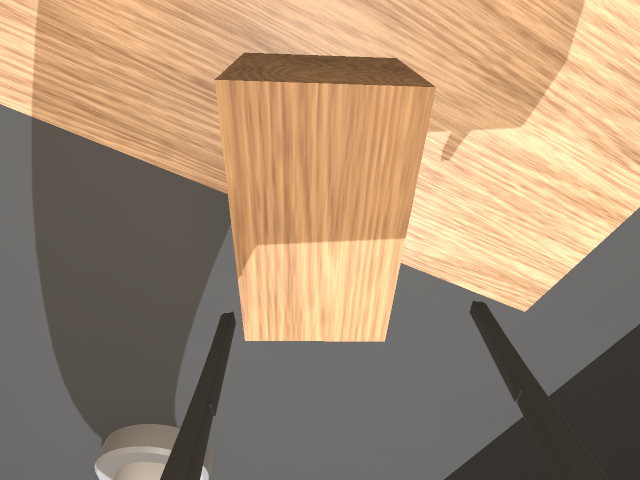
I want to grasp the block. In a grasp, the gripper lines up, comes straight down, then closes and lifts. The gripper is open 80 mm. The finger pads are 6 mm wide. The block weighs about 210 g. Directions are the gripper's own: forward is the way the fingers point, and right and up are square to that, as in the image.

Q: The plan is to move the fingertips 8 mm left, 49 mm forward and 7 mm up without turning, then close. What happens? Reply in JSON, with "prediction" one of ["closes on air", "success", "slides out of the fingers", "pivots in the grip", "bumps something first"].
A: {"prediction": "success"}
